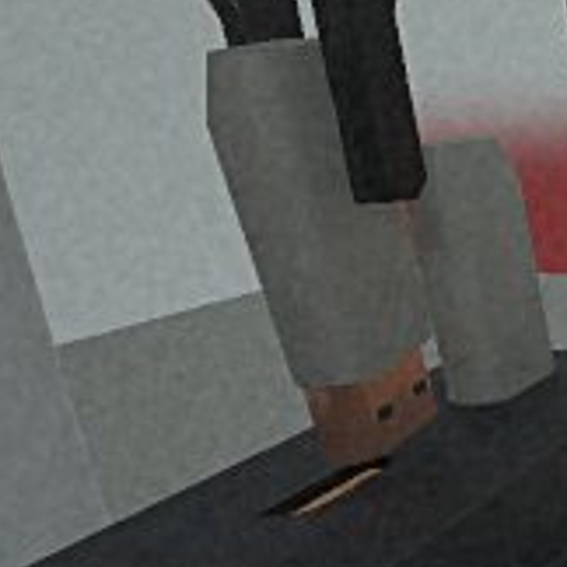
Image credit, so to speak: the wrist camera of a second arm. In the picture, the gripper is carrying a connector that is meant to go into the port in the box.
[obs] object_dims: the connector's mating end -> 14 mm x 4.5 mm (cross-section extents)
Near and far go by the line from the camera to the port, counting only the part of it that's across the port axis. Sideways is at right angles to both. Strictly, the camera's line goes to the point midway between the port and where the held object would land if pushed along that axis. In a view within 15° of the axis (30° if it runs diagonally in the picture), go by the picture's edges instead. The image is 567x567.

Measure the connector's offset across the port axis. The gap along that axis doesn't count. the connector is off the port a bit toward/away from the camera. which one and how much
away, 3.3 mm
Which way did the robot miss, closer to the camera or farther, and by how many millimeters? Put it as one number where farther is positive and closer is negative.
+3.3 mm
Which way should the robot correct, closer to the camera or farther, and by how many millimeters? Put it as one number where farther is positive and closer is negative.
-3.3 mm
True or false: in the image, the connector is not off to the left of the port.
True
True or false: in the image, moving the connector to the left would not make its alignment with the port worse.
True
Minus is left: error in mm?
5.9 mm
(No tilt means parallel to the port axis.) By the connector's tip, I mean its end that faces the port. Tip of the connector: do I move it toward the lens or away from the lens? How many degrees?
Toward the lens, 6°
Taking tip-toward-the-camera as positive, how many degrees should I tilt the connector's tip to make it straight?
6 degrees
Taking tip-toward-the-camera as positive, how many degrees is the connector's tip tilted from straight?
-6 degrees
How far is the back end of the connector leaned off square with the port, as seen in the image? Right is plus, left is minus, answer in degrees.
-2°
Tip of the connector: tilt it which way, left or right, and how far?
2° to the left
